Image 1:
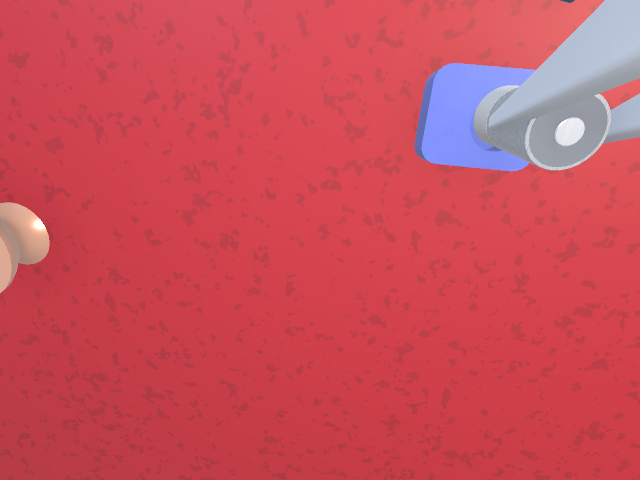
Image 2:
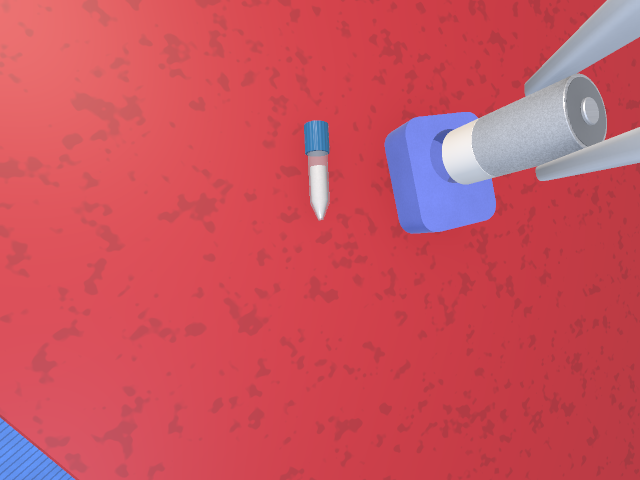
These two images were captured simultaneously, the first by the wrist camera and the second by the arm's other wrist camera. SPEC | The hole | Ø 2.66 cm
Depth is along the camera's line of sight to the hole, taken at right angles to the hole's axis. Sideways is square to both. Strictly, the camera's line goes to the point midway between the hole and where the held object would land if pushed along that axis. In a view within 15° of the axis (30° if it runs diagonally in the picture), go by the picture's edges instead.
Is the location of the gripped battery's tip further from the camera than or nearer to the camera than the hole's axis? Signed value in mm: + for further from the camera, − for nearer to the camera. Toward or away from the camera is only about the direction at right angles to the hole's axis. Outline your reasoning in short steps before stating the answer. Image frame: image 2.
Image 2: tip at [461, 157], hole at [452, 156]
Image 1: tip at [502, 116], hole at [498, 123]
Let g be the gap along the axis, d the offset away from image 2's camera, and s the offset downward in image 2
s ≈ 2.0 mm
In image 2 it looks 3.5 mm out along the axis: 0.68 g + 0.73 d - 0.01 s = 3.5
In image 1 it looks -3.2 mm across the axis (down is positive): 1.0 d + 0.02 s = -3.2
Solving: g = 8.7 mm, d = -3.2 mm
Answer: -3.2
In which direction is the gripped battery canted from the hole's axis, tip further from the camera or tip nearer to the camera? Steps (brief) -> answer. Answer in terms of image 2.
If it were straight, the gripped battery would be seen about 44° from end-on
It's seen about 52° from end-on
Its back end leans 52 - 44 = 8° further from the camera, so its tip points nearer to the camera
Answer: Nearer
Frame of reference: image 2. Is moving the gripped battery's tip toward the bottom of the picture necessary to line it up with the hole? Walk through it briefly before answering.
Tip at [461, 157], hole at [452, 156]
Gap along the axis ≈ 8.6 mm
Pushed straight in, it lands at [448, 161]
Its miss has a component of 4.1 px toward the bottom of the picture
Scale that way ≈ 2.05 px/mm
Offset = 4.1 / 2.05 = 2.0 mm
Answer: No
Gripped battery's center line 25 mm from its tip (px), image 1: [529, 122]
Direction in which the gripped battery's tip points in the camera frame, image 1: [0.07, -0.44, 0.90]
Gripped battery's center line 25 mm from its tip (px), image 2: [513, 138]
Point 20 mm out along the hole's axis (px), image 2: [485, 143]
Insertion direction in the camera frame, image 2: [-0.32, 0.02, 0.95]
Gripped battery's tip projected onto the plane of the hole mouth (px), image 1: [494, 117]
